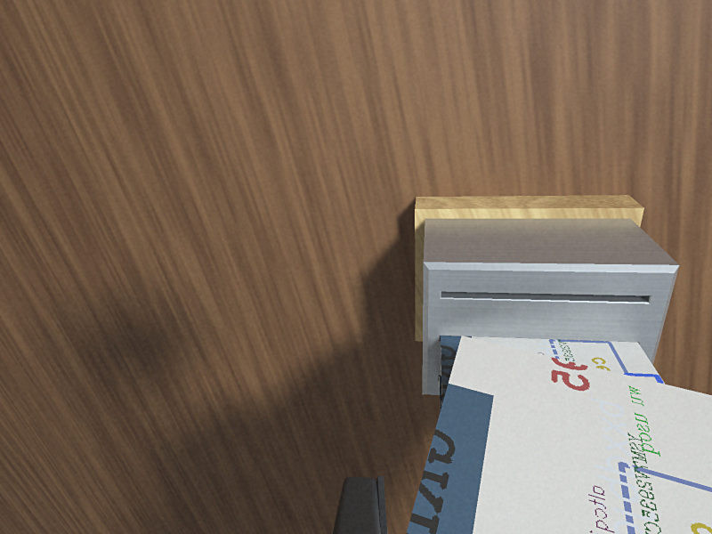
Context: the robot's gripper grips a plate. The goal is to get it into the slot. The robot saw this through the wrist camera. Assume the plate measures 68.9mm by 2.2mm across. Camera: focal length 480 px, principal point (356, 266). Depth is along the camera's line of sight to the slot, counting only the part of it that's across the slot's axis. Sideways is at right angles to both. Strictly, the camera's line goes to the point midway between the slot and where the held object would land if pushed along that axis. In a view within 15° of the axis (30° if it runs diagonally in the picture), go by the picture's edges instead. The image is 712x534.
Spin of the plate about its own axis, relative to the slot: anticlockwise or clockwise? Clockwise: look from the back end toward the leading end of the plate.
Clockwise
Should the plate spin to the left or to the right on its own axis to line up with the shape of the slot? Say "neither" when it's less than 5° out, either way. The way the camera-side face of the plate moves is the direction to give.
Left
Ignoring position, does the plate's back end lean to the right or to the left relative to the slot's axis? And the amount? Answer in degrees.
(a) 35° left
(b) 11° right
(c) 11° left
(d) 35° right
c
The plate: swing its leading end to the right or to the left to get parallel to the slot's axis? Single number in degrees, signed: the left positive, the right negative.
+11
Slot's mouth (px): (542, 297)
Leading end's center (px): (586, 368)
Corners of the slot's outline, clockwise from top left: (442, 292), (648, 296), (647, 302), (442, 298)
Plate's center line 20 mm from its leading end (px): (591, 419)
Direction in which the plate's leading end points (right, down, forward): [0.34, -0.44, 0.83]
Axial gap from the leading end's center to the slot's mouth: 39 mm
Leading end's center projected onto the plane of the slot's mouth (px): (554, 298)
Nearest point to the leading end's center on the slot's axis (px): (570, 367)
